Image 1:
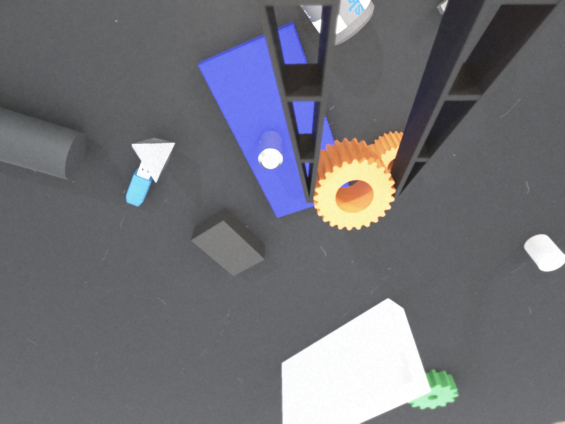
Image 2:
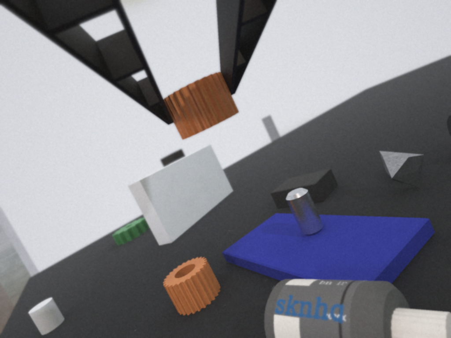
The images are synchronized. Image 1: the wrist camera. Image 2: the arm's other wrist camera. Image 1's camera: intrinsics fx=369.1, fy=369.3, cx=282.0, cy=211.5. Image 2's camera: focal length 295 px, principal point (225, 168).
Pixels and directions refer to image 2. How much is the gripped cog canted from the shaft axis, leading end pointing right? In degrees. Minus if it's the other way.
0
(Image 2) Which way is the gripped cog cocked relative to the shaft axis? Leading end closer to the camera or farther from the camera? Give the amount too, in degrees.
5° farther
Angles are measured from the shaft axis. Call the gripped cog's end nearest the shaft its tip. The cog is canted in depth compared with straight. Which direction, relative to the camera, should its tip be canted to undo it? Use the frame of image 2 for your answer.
Toward the camera
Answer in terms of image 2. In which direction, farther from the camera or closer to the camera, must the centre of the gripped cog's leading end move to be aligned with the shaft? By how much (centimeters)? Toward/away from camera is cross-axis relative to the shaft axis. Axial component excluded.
3.2 cm farther
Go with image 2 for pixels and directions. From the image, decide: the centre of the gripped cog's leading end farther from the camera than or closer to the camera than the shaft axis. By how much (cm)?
3.2 cm closer
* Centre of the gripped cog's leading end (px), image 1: (345, 172)
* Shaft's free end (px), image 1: (270, 161)
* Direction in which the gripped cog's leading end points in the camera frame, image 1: [-0.03, -0.54, 0.84]
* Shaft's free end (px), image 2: (295, 191)
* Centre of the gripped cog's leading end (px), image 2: (210, 125)
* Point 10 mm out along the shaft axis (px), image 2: (288, 176)
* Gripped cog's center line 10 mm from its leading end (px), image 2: (201, 106)
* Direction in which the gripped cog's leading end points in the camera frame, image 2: [0.43, 0.88, 0.19]
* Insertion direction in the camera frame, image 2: [0.43, 0.89, 0.11]
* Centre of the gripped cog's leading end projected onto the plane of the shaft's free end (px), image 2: (259, 227)
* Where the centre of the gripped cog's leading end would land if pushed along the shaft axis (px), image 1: (329, 117)
